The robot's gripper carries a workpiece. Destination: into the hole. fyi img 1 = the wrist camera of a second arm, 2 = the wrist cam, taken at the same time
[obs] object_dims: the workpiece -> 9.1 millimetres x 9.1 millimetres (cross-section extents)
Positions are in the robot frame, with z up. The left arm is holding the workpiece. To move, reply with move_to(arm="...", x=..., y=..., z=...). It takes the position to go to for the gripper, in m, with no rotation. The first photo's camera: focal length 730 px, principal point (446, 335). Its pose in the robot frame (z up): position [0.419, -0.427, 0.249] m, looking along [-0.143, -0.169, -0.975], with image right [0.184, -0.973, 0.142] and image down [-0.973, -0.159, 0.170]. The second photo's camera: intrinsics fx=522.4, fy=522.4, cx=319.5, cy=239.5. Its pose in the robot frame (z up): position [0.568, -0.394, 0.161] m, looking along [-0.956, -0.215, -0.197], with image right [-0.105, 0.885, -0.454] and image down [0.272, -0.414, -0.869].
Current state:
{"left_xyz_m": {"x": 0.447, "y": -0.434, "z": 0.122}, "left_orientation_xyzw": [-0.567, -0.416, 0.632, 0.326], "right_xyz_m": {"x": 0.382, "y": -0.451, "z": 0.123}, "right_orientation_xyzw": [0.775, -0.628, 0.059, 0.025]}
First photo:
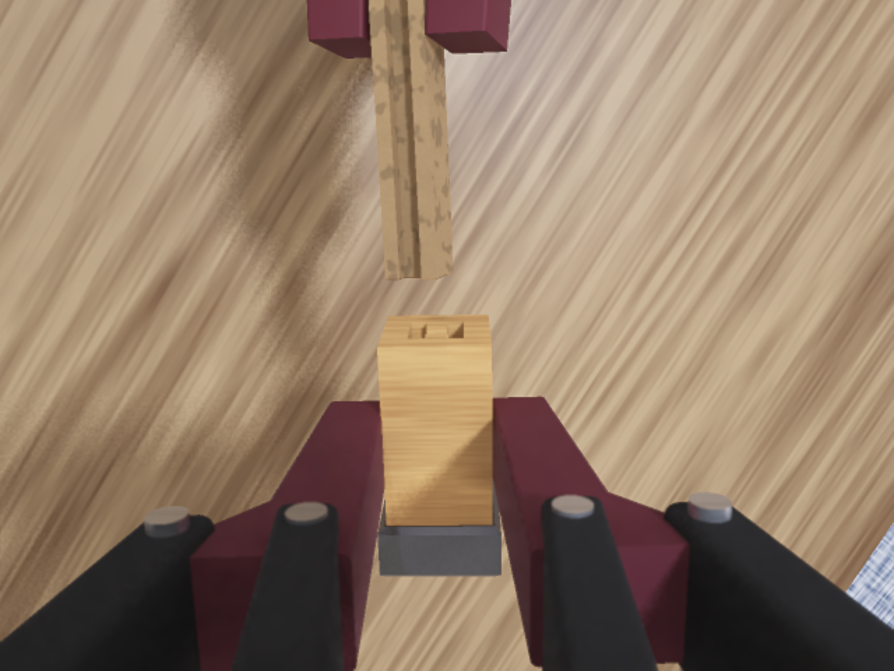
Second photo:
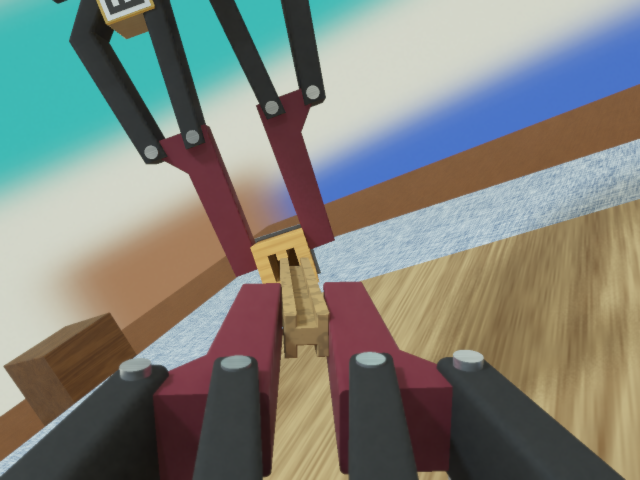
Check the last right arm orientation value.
[0.775, -0.628, 0.059, 0.025]
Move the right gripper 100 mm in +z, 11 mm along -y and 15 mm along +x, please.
move_to(arm="right", x=0.397, y=-0.462, z=0.223)
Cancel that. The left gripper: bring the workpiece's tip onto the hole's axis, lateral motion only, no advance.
move_to(arm="left", x=0.447, y=-0.436, z=0.125)
